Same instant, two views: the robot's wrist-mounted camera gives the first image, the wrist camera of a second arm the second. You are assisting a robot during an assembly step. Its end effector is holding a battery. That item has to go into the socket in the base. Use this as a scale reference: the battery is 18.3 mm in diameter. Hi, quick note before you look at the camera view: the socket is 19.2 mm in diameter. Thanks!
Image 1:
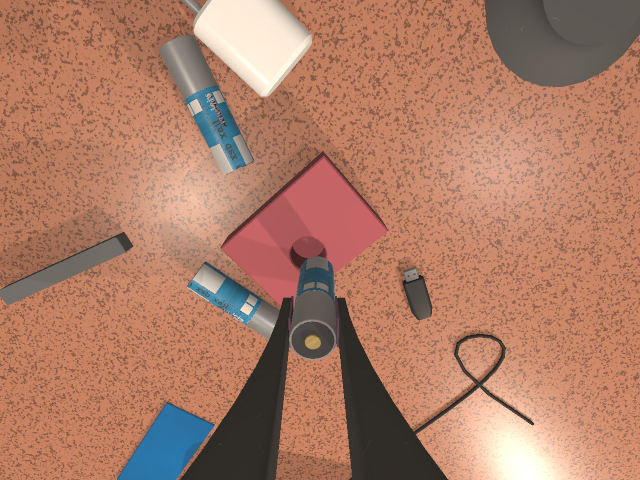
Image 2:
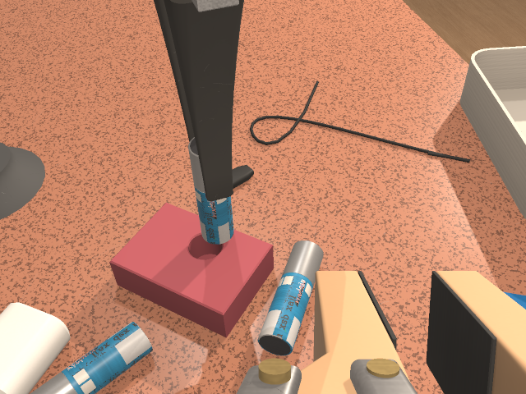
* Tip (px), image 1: (316, 271)
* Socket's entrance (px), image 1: (308, 254)
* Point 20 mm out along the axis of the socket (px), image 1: (307, 269)
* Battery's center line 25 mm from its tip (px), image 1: (315, 292)
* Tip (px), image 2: (217, 232)
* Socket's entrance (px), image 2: (205, 245)
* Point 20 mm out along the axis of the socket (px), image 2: (201, 220)
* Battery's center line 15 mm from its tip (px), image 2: (215, 214)
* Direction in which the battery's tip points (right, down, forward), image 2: [0.02, 0.70, 0.71]
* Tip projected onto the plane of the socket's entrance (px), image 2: (218, 235)
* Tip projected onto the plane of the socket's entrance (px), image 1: (316, 269)

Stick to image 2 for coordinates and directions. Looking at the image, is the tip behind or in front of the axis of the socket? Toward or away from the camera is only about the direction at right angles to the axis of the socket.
Behind

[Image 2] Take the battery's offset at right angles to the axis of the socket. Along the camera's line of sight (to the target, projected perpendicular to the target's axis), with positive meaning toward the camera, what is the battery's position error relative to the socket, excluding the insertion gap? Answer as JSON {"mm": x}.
{"mm": -6}

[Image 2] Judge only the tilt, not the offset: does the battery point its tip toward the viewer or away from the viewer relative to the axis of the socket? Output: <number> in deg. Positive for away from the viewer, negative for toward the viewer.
2

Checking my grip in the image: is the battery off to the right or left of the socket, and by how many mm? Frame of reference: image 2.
Right, 8 mm

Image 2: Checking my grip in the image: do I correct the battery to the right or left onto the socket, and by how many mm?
Left, 8 mm

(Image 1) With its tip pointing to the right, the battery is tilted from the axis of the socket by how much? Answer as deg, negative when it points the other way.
2

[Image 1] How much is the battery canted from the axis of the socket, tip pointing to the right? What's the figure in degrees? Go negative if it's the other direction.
2
